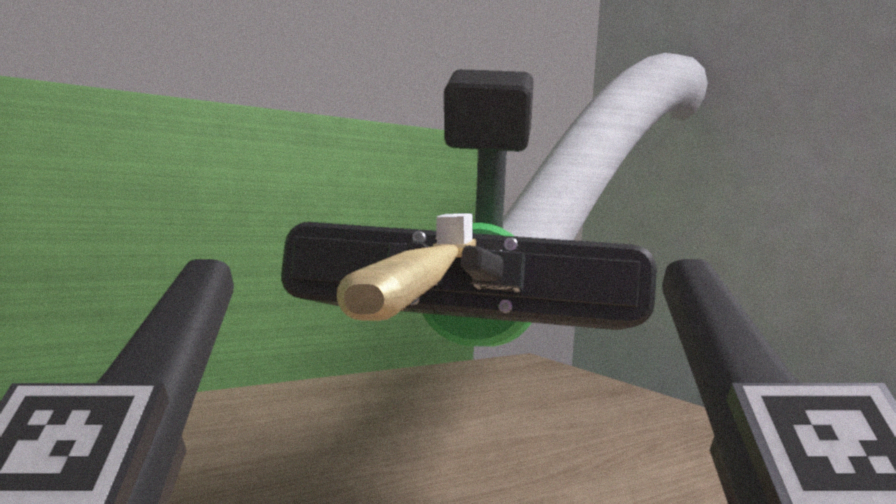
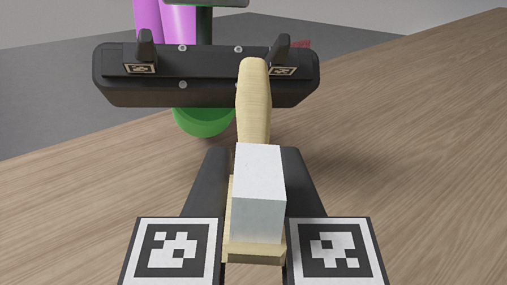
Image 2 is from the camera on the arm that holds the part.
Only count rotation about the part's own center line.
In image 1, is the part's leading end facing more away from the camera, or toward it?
toward

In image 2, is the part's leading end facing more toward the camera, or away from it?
away

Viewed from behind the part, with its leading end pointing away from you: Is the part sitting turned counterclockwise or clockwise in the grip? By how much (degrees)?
clockwise, 5°
